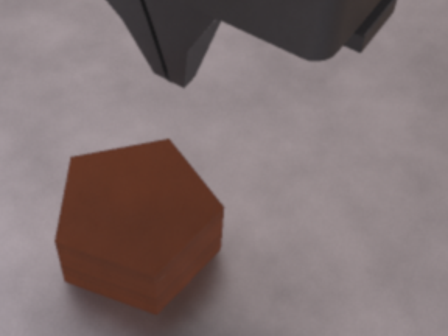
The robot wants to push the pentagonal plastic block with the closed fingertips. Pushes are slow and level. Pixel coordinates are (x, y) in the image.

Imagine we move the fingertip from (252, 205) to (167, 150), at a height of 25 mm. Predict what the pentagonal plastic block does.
It slides, and turns counterclockwise by about 10° (seen from above).
